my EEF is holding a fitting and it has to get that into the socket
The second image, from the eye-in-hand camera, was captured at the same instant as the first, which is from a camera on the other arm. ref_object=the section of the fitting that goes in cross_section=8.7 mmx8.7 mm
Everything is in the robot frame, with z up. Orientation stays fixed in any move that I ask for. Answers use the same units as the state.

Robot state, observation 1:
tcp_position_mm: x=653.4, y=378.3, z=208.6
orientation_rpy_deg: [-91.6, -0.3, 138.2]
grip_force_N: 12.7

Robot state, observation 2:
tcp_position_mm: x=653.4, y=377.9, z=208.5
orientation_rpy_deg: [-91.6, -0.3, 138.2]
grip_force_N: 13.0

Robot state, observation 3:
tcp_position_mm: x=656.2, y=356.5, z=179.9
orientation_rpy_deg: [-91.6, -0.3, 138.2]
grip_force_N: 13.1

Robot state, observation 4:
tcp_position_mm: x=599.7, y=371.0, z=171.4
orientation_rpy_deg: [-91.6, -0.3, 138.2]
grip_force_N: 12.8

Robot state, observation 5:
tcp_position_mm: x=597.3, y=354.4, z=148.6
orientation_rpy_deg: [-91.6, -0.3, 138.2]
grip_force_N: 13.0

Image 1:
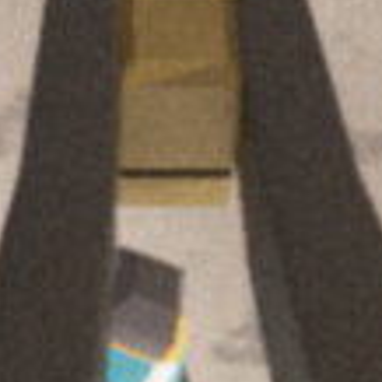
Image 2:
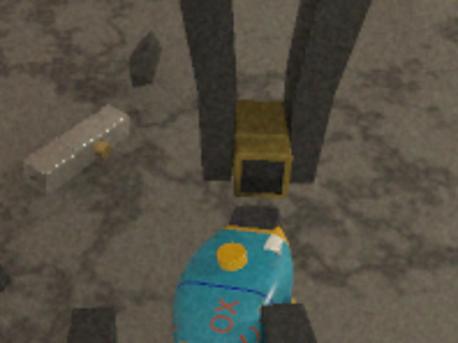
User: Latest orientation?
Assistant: [-91.6, -0.3, 138.2]
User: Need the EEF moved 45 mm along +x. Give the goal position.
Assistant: x=642.3, y=354.4, z=148.6
